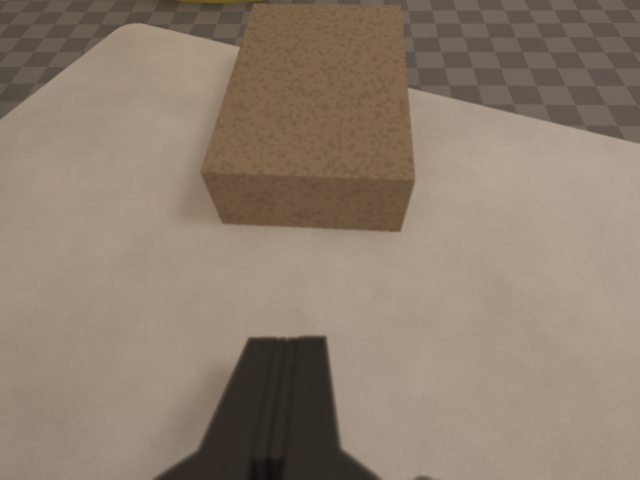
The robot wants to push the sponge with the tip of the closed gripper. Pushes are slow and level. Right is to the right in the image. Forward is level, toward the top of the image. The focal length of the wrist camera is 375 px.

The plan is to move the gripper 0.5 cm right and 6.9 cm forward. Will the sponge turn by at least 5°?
No
